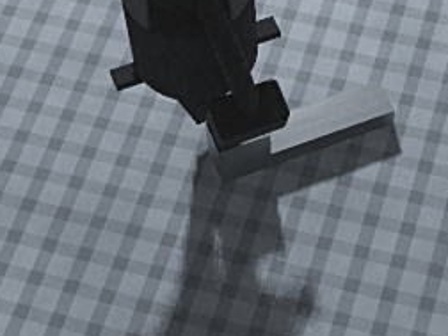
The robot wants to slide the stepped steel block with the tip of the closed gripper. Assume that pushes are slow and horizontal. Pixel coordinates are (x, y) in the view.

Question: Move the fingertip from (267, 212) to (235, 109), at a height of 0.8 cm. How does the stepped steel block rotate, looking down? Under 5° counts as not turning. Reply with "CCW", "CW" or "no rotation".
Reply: CW
